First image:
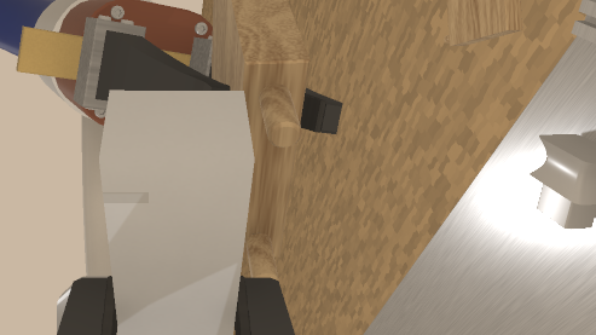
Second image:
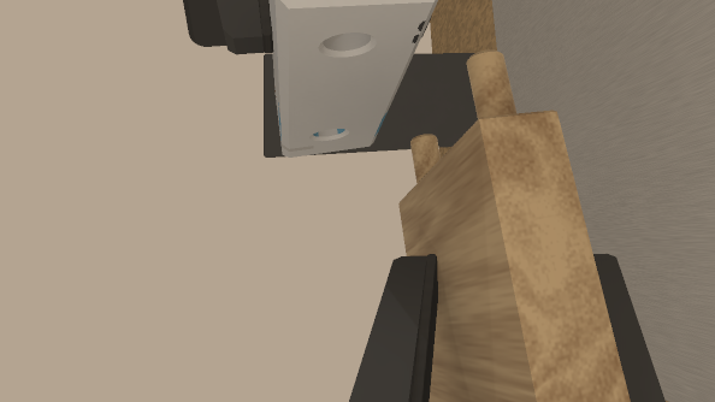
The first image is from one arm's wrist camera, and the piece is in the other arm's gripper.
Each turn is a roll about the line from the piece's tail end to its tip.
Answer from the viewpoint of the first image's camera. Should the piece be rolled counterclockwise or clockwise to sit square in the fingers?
Clockwise
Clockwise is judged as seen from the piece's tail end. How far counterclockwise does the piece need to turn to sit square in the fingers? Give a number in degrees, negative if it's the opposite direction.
+21
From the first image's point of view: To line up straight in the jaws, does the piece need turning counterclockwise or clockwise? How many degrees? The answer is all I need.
Clockwise, 21°
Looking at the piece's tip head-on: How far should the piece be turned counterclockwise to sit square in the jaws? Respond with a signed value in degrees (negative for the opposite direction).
-21
